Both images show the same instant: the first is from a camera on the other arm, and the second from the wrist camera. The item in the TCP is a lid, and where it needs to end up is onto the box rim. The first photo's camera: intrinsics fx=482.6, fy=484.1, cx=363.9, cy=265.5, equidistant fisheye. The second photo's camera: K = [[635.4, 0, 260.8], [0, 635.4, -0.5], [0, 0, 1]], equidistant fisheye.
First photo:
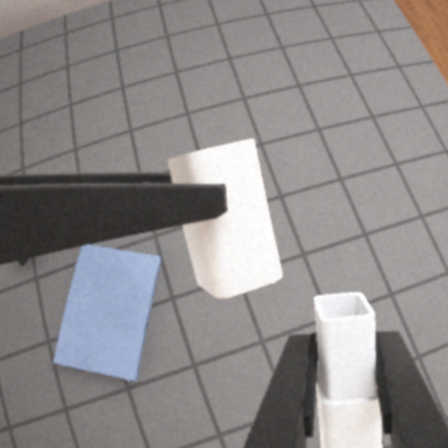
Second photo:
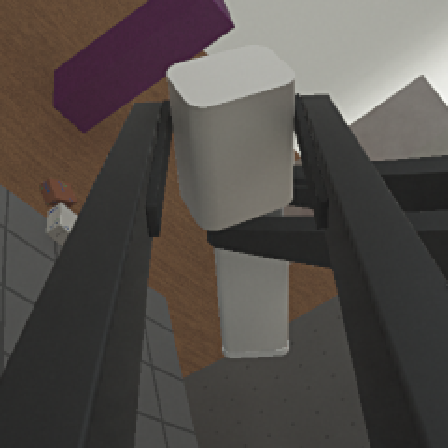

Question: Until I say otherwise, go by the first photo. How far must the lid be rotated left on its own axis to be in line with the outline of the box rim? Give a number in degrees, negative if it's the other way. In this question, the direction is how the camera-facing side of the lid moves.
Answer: +23
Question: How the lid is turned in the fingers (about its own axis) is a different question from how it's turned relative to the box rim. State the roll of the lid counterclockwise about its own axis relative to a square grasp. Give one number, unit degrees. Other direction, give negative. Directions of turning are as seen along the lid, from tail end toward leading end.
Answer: +23
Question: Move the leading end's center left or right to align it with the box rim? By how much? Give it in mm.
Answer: 26 mm right
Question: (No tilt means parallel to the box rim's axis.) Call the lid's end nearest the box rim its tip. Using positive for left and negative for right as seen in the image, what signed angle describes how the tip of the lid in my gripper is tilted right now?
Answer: -8°
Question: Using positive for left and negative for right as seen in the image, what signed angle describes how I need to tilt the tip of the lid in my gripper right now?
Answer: 8°
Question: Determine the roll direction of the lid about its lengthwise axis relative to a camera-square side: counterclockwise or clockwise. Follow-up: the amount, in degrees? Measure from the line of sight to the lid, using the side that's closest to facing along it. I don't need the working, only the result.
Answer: 16 degrees counterclockwise
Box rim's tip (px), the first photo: (342, 305)
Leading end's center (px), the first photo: (238, 280)
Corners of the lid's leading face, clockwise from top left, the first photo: (194, 283), (252, 263), (288, 277), (220, 301)
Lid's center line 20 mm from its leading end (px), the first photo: (220, 204)
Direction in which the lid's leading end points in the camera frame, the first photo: [0.17, 0.94, 0.28]
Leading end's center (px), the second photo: (236, 195)
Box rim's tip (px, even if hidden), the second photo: (247, 164)
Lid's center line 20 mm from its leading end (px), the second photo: (232, 128)
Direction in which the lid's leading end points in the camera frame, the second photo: [0.01, 0.90, 0.43]
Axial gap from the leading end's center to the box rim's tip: 8 mm
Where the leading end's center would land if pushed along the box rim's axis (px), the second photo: (237, 222)
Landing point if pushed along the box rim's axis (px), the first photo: (241, 309)
